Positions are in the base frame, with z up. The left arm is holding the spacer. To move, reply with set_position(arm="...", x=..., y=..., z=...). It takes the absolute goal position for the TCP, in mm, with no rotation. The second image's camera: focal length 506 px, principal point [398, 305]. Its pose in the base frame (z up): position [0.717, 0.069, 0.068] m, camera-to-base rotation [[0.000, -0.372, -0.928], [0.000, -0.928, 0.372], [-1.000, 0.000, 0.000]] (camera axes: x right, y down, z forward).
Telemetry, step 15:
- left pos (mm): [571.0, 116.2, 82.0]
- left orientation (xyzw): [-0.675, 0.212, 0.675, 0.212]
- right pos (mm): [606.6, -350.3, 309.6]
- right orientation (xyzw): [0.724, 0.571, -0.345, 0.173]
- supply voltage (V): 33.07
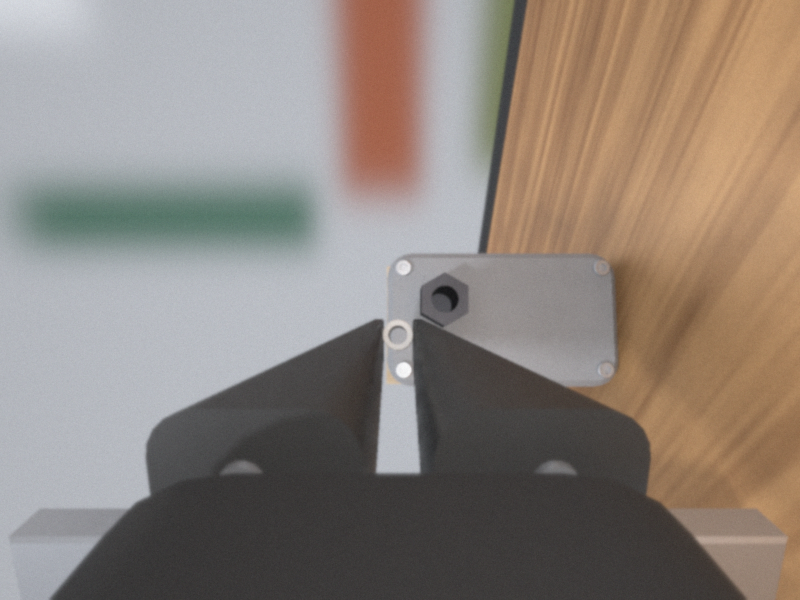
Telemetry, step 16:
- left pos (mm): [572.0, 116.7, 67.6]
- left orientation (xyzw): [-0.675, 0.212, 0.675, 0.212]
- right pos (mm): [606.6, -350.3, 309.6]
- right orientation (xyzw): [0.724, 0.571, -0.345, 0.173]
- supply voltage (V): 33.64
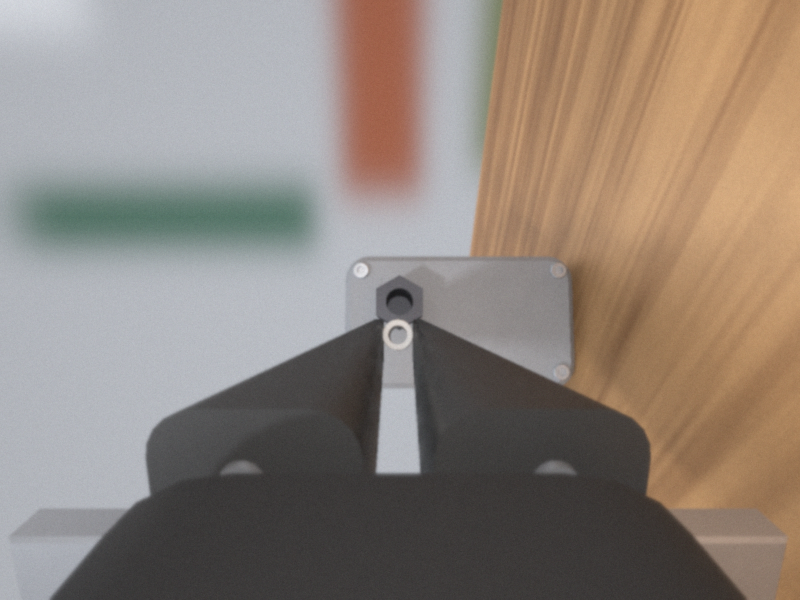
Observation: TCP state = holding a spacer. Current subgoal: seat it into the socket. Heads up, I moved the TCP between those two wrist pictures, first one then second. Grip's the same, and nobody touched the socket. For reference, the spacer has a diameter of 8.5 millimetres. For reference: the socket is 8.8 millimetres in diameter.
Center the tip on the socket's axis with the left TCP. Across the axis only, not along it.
set_position(arm="left", x=575.2, y=127.5, z=67.4)
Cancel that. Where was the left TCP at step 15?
[571.0, 116.2, 82.0]
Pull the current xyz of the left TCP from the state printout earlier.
[572.0, 116.7, 67.6]
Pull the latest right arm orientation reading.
[0.724, 0.571, -0.345, 0.173]
